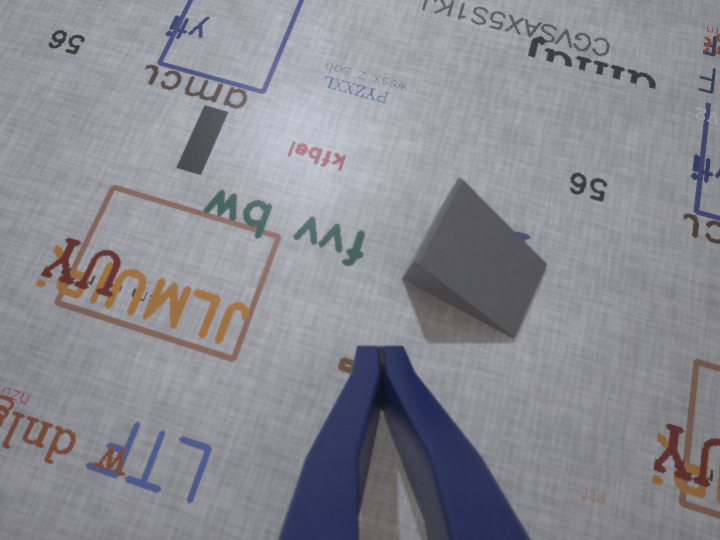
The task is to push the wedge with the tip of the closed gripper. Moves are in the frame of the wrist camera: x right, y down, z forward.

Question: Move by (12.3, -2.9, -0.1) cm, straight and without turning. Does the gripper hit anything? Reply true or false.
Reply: false

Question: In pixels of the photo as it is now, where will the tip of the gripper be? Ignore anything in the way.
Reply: (663, 301)
